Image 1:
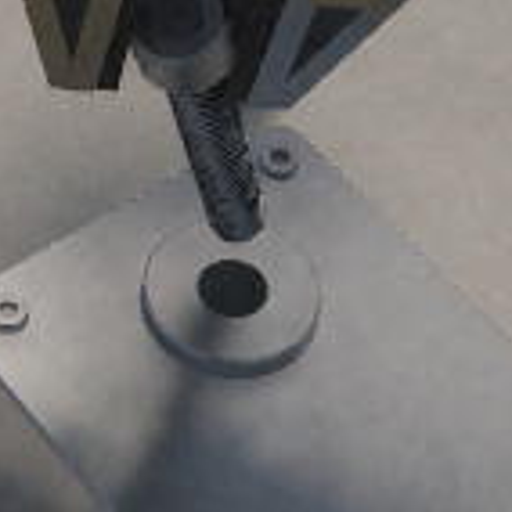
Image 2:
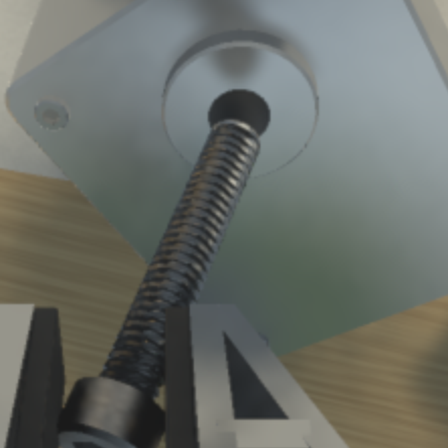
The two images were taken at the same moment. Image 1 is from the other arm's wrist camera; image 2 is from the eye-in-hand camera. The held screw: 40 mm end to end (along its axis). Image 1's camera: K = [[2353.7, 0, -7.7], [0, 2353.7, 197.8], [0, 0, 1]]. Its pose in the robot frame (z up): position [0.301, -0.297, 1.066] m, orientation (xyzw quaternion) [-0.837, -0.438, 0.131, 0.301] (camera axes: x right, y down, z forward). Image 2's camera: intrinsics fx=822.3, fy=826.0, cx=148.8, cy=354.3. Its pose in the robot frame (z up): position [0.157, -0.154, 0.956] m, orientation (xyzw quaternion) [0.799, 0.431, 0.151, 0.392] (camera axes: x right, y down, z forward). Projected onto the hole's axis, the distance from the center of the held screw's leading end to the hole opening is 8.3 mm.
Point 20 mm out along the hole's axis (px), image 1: [258, 166]
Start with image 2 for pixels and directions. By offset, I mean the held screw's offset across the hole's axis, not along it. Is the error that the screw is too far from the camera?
No
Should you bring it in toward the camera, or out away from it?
Out away from it
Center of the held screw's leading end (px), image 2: [235, 138]
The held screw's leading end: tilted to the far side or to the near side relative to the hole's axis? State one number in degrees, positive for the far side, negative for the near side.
-10.6
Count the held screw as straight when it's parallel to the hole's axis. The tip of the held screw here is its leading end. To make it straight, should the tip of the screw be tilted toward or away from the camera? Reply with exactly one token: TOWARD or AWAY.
AWAY
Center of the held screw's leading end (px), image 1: [237, 218]
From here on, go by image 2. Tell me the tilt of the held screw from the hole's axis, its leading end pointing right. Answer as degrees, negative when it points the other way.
15.7
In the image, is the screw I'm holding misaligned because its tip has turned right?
Yes
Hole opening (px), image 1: [232, 288]
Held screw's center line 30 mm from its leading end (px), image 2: [138, 363]
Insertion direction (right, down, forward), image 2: [0.10, -0.76, 0.65]
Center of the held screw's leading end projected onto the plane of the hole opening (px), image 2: [237, 96]
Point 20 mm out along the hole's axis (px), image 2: [234, 227]
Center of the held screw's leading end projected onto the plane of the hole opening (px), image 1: [227, 267]
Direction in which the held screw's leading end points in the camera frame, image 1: [0.22, 0.44, 0.87]
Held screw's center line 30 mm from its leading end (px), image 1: [194, 73]
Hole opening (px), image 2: [239, 117]
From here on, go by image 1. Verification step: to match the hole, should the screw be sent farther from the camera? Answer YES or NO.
NO
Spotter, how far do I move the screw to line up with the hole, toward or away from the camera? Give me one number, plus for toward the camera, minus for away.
+3 mm
